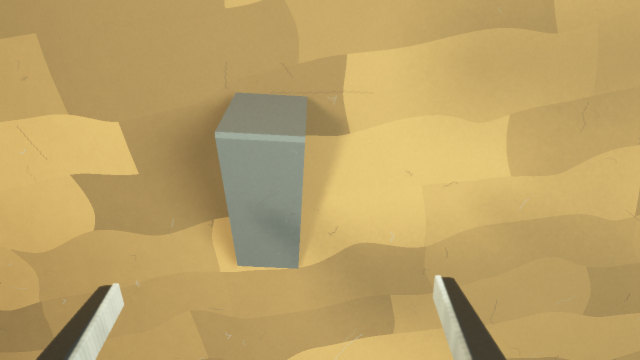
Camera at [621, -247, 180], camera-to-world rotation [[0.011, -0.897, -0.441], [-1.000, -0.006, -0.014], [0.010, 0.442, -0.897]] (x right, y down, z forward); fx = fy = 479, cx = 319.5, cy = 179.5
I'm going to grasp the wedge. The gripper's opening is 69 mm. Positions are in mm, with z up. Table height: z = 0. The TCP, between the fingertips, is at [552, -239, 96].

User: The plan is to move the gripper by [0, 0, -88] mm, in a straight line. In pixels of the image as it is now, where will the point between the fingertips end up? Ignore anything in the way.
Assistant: [293, 142]

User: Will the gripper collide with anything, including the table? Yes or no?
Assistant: No
